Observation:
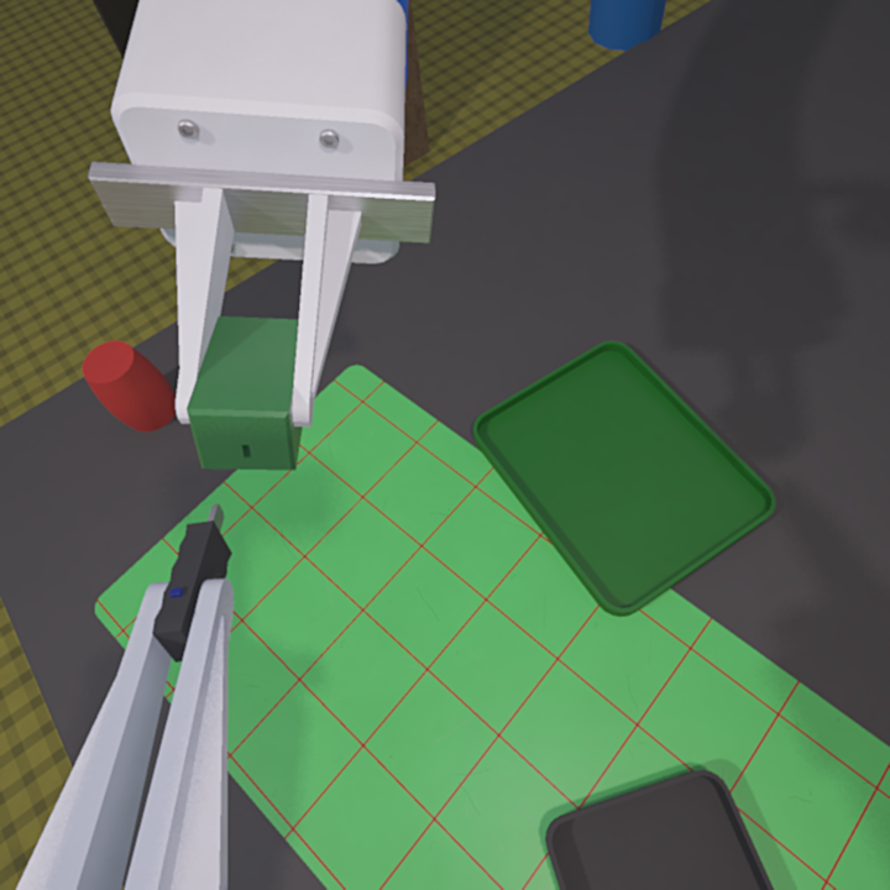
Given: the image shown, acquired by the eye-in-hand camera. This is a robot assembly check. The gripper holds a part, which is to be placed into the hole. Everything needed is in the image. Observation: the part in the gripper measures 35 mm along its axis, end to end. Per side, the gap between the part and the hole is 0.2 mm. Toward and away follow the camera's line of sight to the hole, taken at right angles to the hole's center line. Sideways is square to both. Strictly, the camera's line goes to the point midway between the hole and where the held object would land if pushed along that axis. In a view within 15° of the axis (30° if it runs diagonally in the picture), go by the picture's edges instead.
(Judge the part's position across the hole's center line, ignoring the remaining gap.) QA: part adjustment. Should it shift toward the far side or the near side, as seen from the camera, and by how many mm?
Near side, 5.1 mm
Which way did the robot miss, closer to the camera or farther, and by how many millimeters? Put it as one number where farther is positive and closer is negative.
+5.1 mm
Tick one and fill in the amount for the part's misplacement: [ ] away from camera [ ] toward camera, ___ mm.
Away from camera, 5.1 mm
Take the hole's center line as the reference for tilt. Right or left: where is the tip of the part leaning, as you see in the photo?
right
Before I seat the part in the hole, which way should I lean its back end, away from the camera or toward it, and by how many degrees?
Away from the camera, by 3 degrees.
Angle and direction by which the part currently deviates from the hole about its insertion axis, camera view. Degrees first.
13° counterclockwise
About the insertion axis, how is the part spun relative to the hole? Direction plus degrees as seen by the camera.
CCW 13°
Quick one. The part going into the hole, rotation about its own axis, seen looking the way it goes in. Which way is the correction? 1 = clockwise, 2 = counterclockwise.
1
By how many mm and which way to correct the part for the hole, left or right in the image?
2.9 mm right
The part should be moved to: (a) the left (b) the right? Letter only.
b
